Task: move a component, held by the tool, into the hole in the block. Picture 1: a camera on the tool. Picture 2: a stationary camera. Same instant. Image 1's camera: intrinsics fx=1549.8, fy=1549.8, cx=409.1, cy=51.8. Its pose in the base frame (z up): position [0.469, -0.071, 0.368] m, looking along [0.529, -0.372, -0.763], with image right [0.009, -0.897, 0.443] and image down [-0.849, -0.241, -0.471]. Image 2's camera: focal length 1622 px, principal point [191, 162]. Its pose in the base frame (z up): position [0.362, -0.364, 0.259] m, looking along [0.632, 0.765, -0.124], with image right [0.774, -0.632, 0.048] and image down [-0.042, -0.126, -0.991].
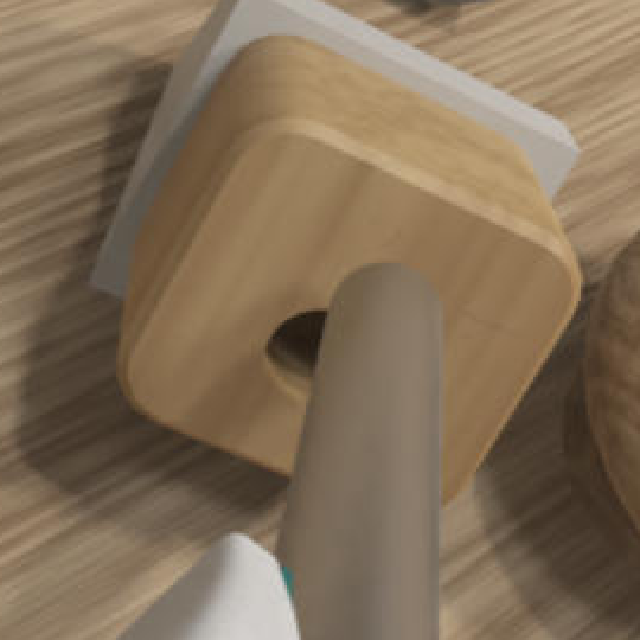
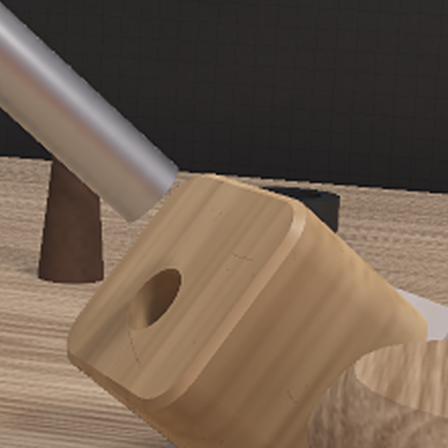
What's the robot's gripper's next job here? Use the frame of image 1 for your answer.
Tilt the component's tail end 7° right and 8° away from the camera, pivoting on its tip. Shift the component 8.5 mm left and 11.2 mm away from the camera. Then slide it straight in.
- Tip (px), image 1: [385, 317]
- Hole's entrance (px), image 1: [318, 358]
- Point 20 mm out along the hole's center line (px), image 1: [327, 447]
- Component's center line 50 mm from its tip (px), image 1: [360, 529]
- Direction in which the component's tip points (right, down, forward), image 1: [0.03, -0.18, 0.98]
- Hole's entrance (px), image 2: [153, 299]
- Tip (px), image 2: [152, 194]
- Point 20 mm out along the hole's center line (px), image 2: [74, 233]
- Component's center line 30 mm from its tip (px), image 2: [27, 79]
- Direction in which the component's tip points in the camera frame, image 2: [0.71, 0.66, 0.24]
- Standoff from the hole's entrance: 12.9 mm
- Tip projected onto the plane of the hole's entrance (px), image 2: [201, 237]
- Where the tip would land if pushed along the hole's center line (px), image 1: [375, 267]
